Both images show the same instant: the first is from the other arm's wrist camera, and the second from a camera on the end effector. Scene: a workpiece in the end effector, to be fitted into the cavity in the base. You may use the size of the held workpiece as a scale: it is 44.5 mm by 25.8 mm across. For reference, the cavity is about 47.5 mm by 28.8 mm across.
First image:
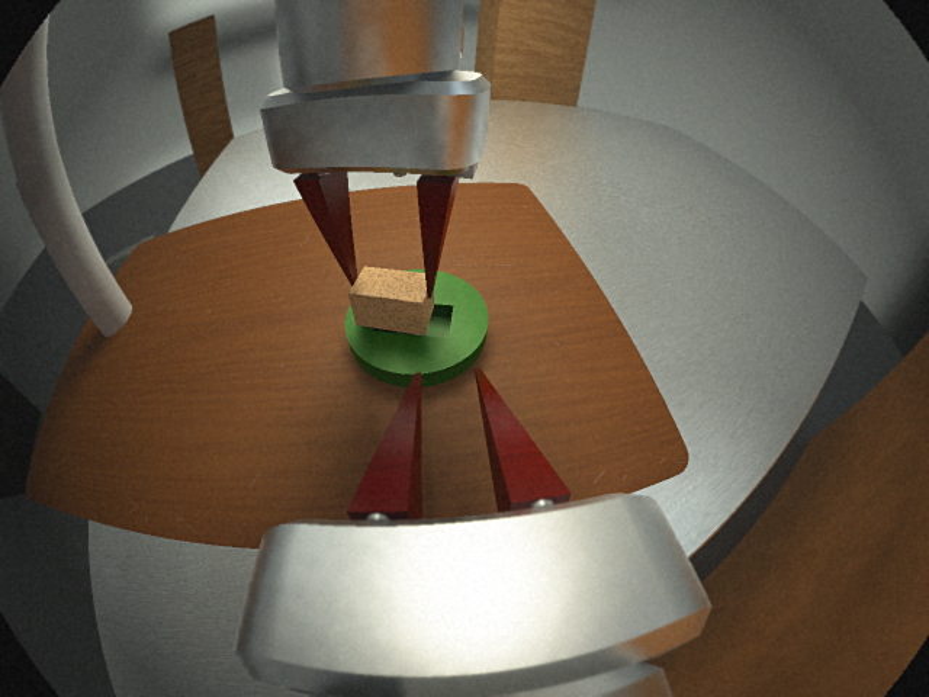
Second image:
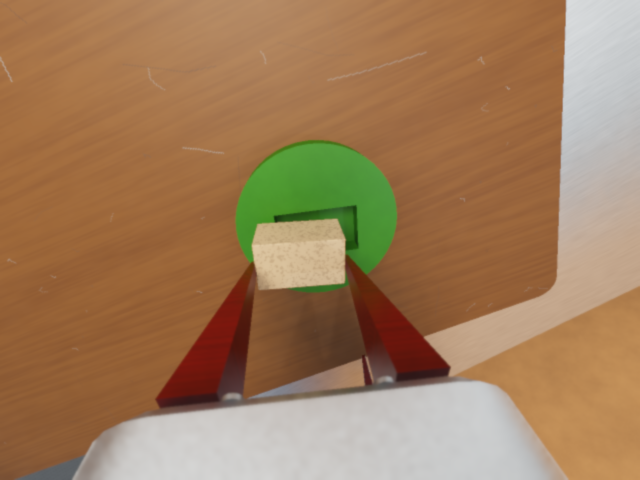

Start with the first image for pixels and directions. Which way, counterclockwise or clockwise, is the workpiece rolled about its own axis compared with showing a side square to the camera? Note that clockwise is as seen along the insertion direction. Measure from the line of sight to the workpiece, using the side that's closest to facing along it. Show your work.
Across its leading end, its midline runs from (363, 311) to (428, 320)
Square to the camera, that would run from (361, 320) to (429, 310)
So it's rolled about 23° clockwise
So: Clockwise

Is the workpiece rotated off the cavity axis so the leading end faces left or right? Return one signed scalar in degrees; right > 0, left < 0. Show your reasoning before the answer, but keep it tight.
Leading end at (395, 315)
20 mm back along its center line: (392, 291)
If it were straight, that would be at (392, 292)
The difference has a component of 0.1 px right
At about 1.68 px/mm, that's 0.1 / 1.68 = 0.1 mm
Its tail end leans asin(0.1 / 20) = 0° that way
So: 0

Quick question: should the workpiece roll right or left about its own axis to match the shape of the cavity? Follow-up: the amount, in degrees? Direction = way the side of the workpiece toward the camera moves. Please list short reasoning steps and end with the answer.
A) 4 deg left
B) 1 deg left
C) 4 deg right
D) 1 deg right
Across its leading end, its midline runs from (363, 311) to (428, 320)
Matched to the cavity, that would run from (363, 312) to (429, 318)
So it's rolled about 4° left
So: C
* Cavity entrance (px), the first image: (414, 317)
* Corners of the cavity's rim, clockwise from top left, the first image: (384, 299), (453, 305), (448, 338), (372, 331)
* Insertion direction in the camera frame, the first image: [-0.07, 0.62, 0.78]
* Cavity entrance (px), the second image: (317, 233)
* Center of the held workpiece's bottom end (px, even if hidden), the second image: (299, 241)
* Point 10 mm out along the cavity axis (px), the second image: (319, 240)
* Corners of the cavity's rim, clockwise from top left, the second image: (273, 215), (356, 205), (358, 248), (281, 259)
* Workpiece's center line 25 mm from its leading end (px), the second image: (300, 263)
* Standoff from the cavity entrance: 2.9 mm
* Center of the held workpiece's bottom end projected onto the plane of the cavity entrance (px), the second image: (299, 239)
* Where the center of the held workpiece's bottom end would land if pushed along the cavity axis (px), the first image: (395, 318)
